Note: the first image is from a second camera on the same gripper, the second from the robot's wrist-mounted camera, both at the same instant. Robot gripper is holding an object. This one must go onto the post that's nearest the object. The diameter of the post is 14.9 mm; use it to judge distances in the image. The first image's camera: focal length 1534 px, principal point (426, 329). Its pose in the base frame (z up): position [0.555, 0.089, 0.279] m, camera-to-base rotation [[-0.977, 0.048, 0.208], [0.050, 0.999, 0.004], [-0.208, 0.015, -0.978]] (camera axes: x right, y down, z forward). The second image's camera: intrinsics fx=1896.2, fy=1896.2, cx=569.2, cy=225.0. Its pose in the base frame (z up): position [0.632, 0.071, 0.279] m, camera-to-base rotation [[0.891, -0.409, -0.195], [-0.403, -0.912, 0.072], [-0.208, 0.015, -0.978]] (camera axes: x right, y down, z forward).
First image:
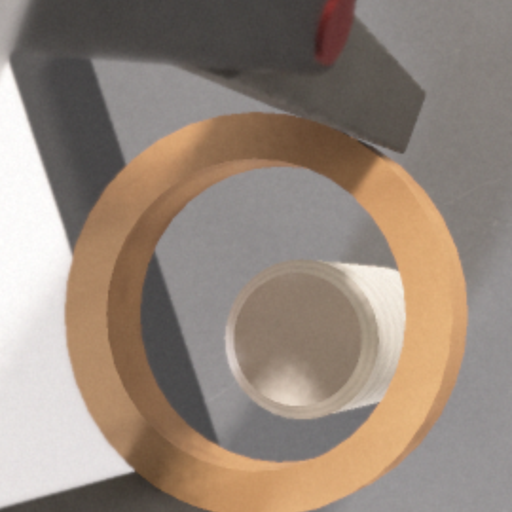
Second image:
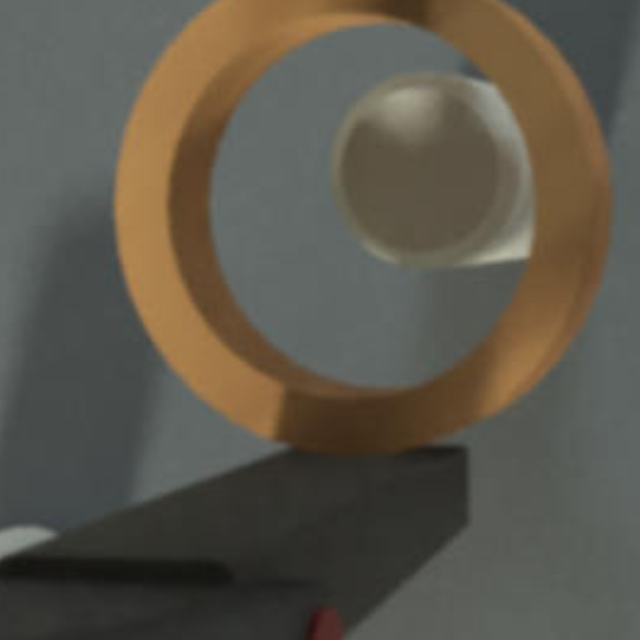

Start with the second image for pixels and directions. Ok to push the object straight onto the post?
Yes. It's lined up and straight, so guide it straight on.
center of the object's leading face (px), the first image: (279, 314)
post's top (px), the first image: (297, 339)
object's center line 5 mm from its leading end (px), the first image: (261, 315)
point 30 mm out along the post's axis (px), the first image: (177, 348)
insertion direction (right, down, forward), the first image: [0.21, -0.01, 0.98]
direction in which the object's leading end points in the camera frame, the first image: [0.20, -0.02, 0.98]
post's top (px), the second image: (419, 170)
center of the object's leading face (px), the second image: (380, 205)
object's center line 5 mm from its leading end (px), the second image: (357, 205)
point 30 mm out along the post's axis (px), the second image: (274, 163)
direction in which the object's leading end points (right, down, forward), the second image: [0.21, -0.01, 0.98]
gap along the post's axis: 8.9 mm
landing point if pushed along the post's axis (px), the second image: (417, 205)
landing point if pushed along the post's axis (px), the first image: (308, 314)
